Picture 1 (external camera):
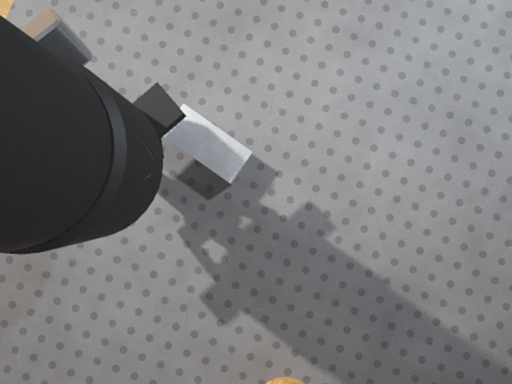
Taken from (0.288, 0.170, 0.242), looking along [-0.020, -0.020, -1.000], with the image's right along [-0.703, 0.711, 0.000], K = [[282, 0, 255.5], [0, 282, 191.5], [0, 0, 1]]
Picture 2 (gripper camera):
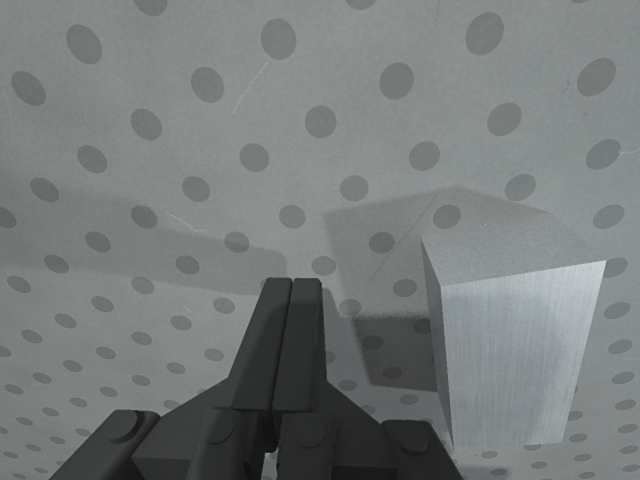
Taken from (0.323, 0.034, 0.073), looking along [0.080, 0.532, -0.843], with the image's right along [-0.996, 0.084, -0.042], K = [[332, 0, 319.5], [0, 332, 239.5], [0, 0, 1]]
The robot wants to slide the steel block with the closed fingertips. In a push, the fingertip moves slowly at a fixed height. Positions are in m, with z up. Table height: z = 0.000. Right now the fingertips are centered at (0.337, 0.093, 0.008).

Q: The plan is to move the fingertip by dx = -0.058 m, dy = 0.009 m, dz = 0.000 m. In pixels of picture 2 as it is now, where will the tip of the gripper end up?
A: (515, 317)

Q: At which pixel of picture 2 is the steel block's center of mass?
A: (496, 346)

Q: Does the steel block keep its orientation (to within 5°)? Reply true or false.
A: false
